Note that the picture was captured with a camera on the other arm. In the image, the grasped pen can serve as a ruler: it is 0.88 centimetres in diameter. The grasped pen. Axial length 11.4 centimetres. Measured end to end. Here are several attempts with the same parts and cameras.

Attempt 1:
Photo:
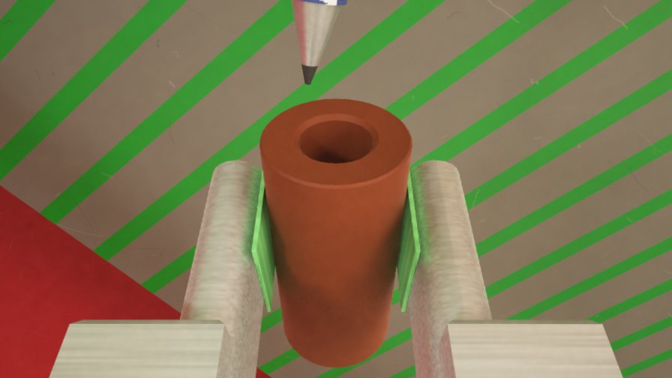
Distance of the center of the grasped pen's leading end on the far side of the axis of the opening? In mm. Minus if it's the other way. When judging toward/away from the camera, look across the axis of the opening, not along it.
-0.2
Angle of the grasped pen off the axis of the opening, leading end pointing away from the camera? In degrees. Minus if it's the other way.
-13.0
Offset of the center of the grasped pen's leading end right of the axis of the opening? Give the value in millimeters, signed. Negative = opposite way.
-4.5
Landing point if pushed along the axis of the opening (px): (310, 137)
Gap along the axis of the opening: 10.3 mm

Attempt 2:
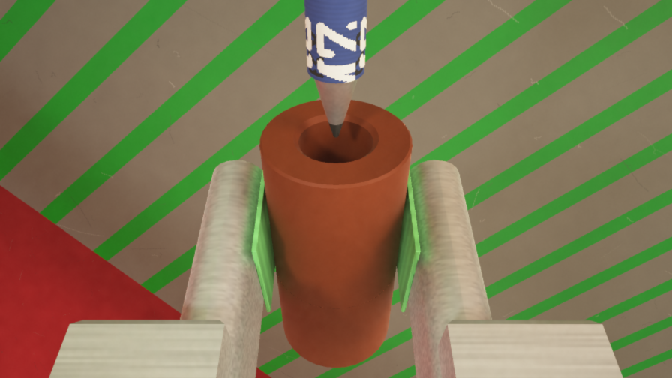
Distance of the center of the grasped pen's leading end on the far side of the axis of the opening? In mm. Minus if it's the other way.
0.0
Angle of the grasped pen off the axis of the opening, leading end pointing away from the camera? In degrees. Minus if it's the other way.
0.0
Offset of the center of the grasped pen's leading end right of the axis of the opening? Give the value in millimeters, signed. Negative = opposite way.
0.0
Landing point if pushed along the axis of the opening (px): (335, 136)
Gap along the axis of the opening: 0.2 mm

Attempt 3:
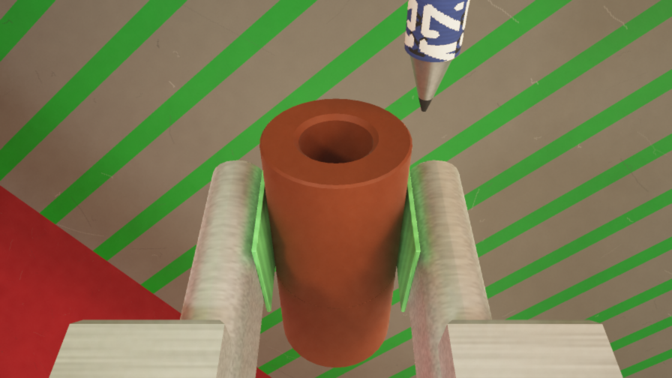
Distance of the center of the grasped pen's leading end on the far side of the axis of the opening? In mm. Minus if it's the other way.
7.2
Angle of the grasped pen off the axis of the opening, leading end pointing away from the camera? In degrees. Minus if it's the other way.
5.9
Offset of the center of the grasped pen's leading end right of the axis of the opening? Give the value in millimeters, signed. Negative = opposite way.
15.0
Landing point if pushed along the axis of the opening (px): (422, 119)
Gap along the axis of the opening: 1.9 mm

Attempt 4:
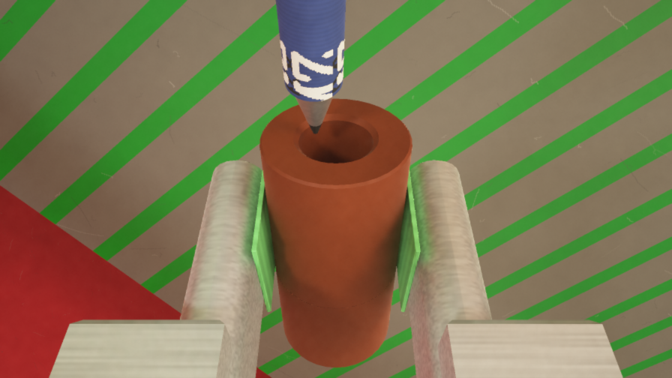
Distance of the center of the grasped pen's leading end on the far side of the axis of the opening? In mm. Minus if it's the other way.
1.1
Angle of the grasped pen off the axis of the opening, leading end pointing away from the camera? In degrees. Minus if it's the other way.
16.7
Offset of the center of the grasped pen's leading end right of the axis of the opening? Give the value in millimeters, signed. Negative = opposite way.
-3.5
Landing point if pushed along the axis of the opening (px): (315, 133)
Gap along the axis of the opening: 0.3 mm

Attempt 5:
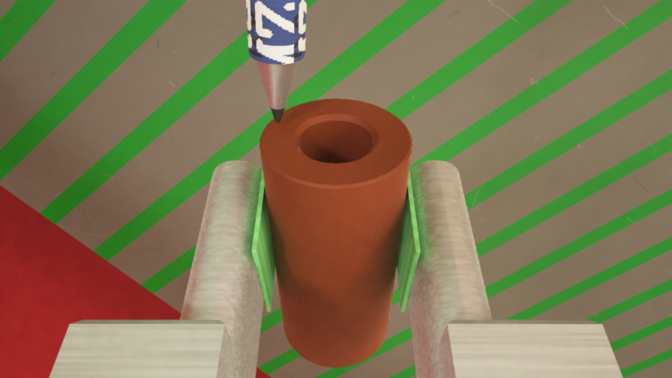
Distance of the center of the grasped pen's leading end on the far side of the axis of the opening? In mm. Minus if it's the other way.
3.3
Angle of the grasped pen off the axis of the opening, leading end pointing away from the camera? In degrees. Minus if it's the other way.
-2.7
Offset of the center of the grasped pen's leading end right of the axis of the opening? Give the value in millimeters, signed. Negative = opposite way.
-9.9
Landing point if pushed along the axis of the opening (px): (278, 128)
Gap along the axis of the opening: 1.4 mm

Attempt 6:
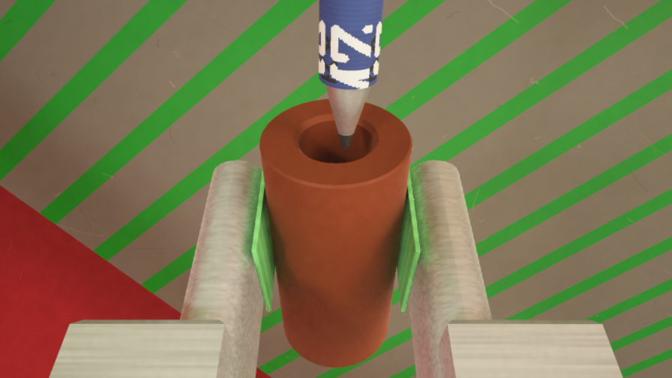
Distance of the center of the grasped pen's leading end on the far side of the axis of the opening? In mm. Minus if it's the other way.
-3.5
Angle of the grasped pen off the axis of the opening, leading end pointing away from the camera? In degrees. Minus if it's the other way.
-4.9
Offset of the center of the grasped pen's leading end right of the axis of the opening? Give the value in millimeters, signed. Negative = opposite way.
1.6
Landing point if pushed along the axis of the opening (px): (345, 149)
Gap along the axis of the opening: 0.2 mm

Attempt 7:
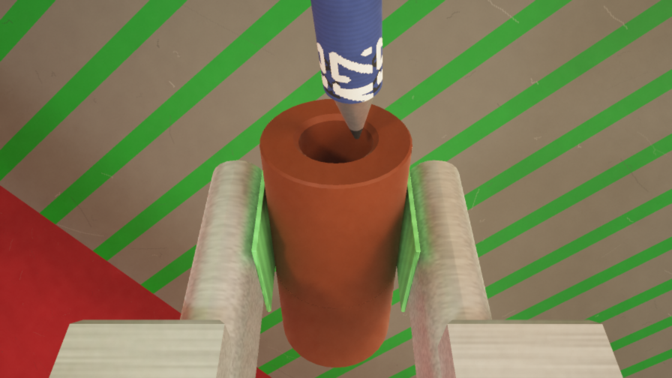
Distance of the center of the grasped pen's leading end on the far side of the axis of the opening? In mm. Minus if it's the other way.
-0.9
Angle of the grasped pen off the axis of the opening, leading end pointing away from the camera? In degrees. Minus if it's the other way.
14.4
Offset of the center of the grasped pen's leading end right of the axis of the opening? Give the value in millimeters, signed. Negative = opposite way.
3.6
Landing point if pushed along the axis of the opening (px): (356, 140)
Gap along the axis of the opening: 0.6 mm

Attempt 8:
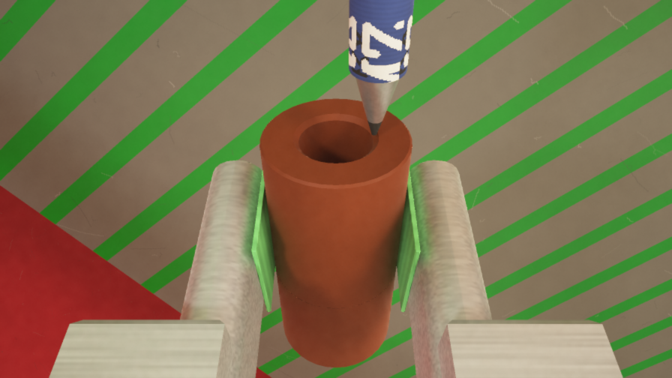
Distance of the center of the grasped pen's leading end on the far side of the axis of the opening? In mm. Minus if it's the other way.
-0.1
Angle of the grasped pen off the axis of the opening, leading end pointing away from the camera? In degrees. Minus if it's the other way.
2.5
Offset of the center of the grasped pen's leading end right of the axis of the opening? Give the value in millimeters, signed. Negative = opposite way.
6.5
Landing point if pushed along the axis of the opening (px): (373, 138)
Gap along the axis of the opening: 0.9 mm
